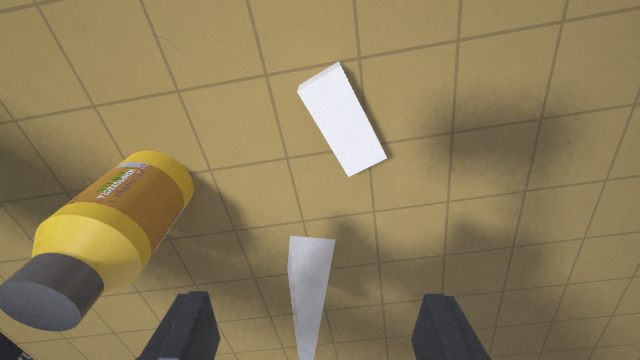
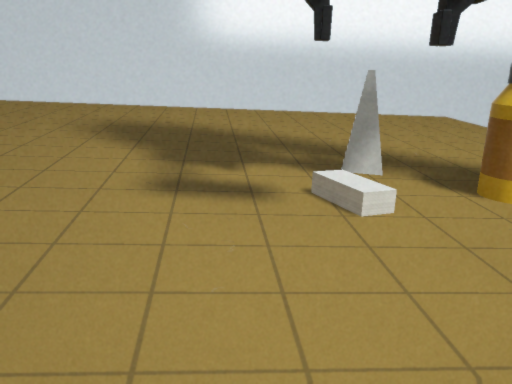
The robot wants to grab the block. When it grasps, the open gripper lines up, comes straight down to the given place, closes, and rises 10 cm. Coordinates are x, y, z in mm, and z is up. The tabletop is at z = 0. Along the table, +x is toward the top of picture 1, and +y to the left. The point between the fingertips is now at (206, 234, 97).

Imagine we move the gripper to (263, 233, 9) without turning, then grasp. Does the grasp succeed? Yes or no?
Yes

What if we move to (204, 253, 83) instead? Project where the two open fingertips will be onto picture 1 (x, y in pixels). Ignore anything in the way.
(177, 286) and (354, 287)

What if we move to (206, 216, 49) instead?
(285, 222) and (425, 223)
